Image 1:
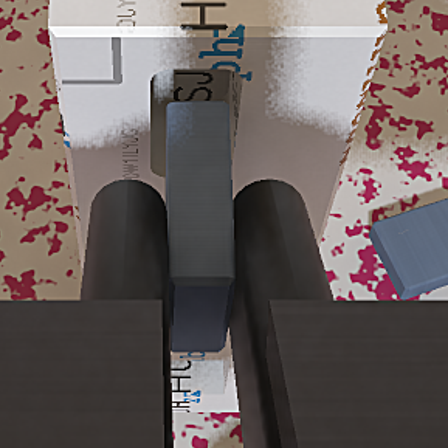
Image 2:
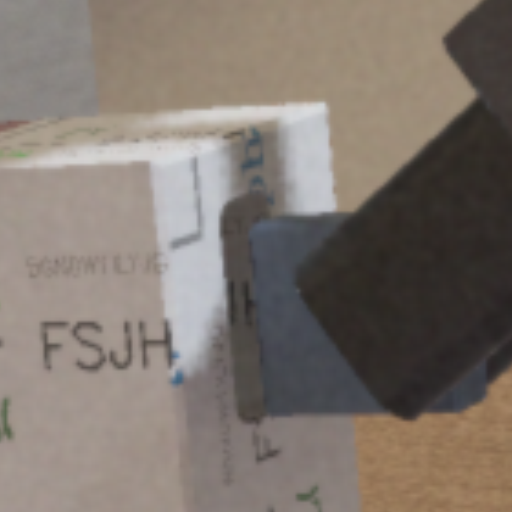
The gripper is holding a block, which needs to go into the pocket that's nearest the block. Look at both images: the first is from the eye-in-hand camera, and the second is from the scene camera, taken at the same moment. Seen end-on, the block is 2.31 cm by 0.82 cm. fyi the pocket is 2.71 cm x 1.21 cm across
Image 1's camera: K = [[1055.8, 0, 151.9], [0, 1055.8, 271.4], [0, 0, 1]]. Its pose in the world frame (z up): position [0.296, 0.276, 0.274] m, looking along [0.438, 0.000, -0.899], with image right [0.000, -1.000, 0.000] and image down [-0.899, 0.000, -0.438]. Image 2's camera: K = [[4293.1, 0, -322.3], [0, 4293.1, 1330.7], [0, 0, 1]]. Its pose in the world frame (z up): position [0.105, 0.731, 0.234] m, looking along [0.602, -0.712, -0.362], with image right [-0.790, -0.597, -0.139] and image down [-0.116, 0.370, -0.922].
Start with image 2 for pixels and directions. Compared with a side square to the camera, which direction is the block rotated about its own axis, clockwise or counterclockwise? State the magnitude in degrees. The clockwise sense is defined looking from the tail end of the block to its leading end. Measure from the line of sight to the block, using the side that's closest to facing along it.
counterclockwise, 10°
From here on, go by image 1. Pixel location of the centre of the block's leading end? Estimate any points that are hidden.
(195, 145)
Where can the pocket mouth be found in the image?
(193, 127)
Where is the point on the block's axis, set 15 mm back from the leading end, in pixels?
(197, 240)
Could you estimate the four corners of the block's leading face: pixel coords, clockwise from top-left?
(173, 100), (223, 100), (214, 184), (170, 184)
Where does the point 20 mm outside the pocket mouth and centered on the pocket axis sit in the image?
(196, 255)
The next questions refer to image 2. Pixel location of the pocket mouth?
(252, 307)
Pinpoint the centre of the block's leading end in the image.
(270, 316)
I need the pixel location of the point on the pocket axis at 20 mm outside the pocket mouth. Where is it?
(398, 303)
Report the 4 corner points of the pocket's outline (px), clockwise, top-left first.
(217, 204), (267, 186), (287, 407), (237, 429)
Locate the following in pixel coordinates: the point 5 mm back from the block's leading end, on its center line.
(306, 315)
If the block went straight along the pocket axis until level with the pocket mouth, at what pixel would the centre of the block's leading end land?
(254, 316)
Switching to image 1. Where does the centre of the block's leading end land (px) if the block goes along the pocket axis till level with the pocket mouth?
(194, 132)
